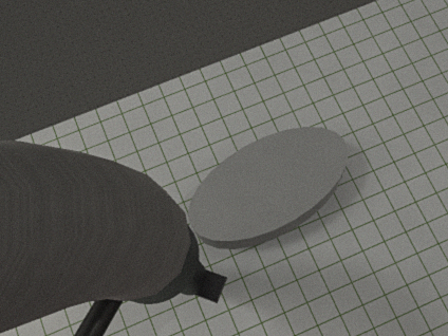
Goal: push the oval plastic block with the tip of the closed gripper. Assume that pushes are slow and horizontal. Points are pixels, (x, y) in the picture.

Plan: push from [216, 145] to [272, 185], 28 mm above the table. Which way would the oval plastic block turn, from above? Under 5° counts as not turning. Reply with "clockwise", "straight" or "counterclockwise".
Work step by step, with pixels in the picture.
In the picture, it goes mostly right.
The center of mass is at [269, 188]. Projected to the push's height, it's at [269, 183].
The push's line passes through the center of mass.
Pushing right, through the center of mass, slides it with almost no turn.
Answer: straight
